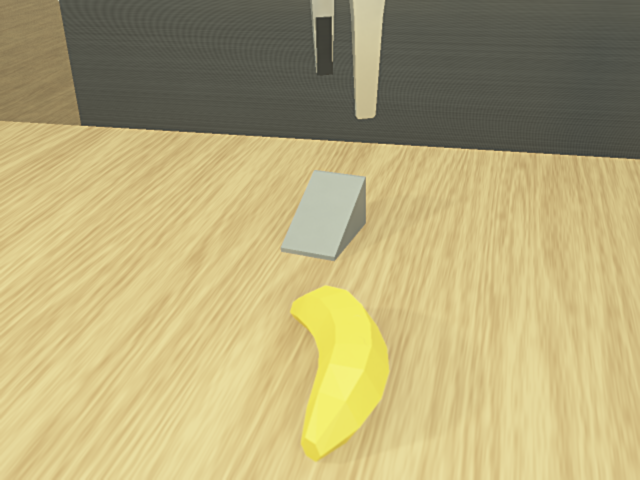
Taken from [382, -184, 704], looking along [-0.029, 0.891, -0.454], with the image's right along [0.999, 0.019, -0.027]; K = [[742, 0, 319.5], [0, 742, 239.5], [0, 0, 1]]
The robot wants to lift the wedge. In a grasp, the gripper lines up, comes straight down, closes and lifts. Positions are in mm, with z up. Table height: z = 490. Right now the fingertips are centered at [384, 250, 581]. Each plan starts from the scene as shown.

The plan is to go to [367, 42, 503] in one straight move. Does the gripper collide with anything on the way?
No.

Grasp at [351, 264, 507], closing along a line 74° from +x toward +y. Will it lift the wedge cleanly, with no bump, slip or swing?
No.

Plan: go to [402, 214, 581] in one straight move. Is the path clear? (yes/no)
yes
